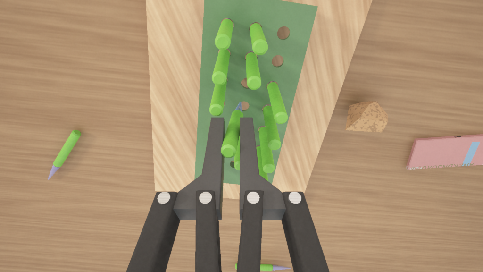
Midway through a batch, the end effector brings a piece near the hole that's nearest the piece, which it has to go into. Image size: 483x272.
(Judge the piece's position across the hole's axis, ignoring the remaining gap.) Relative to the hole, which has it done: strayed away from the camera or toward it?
toward
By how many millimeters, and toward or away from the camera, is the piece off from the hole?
4 mm toward the camera.
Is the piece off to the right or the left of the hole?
It's off to the left.
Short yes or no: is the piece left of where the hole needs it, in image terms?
Yes
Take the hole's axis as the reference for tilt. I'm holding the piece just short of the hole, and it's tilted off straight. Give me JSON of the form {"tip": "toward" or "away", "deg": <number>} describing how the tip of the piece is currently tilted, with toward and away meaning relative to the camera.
{"tip": "away", "deg": 5}
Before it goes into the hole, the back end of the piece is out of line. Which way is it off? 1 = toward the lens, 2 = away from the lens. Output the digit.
1
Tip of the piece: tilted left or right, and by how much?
Right by 5°
